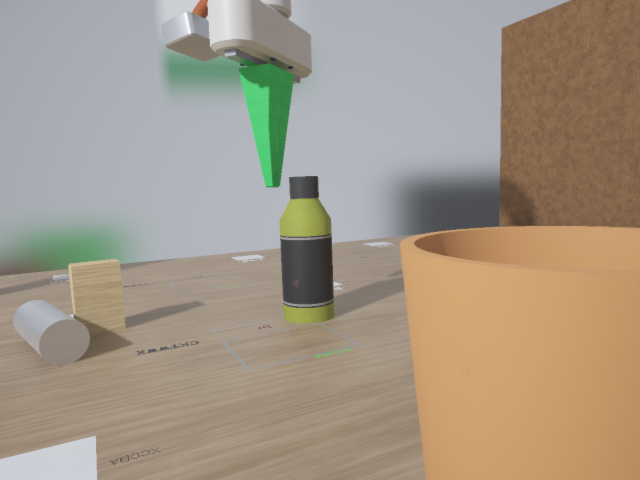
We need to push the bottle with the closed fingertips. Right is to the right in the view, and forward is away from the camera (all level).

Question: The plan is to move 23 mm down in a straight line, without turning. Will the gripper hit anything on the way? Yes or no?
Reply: No
